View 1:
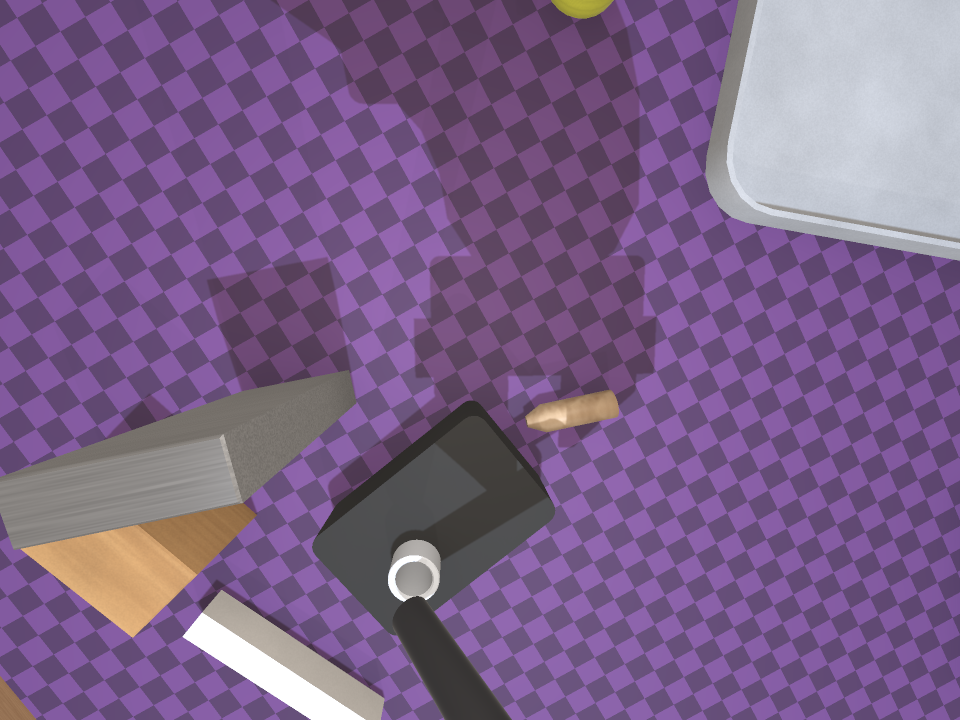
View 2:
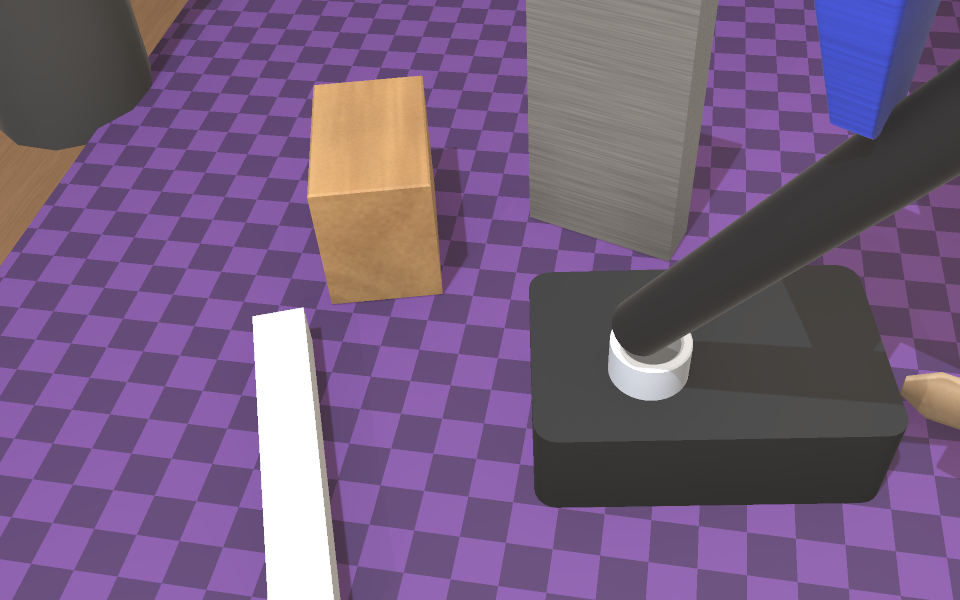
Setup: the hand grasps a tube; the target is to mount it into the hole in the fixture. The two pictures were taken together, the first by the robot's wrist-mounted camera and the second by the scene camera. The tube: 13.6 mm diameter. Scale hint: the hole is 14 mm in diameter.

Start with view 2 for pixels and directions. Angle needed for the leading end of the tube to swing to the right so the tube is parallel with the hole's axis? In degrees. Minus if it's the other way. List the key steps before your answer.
Leading end at [639, 327]
50 mm back along its center line: [769, 242]
If it were straight, that would be at [656, 151]
The difference has a component of 120.5 px to the right
At about 5.56 px/mm, that's 120.5 / 5.56 = 21.7 mm
Its rear end leans asin(21.7 / 50) = 26° that way, so its leading end points to the left
Answer: 26
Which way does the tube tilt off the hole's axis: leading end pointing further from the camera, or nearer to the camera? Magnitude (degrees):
further, 19 deg
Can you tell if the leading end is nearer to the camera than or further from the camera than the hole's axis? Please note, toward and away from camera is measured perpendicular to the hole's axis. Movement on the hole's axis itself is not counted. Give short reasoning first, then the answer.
View 2: leading end at [639, 327], hole at [651, 339]
View 1: leading end at [410, 615], hole at [413, 580]
Let g be the gap along the axis, d the offset away from view 2's camera, and s the offset to the right in view 2
s ≈ -3.1 mm
In view 2 it looks 2.5 mm out along the axis: 0.66 g + 0.75 d + 0.01 s = 2.5
In view 1 it looks 10.7 mm out along the axis: 0.58 g - 0.64 d - 0.5 s = 10.7
Solving: g = 9.9 mm, d = -5.3 mm
Answer: nearer
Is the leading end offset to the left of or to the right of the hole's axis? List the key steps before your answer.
Leading end at [639, 327], hole at [651, 339]
Gap along the axis ≈ 9.9 mm
Pushed straight in, it lands at [636, 355]
Its miss has a component of 13.3 px to the left
Scale that way ≈ 4.35 px/mm
Offset = 13.3 / 4.35 = 3.1 mm
Answer: left
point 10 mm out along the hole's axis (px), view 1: [410, 599]
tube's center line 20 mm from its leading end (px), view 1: [437, 657]
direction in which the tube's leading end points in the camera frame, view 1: [-0.56, -0.14, 0.82]
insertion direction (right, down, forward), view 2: [0.05, 0.68, 0.73]
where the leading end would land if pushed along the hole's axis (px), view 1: [413, 595]
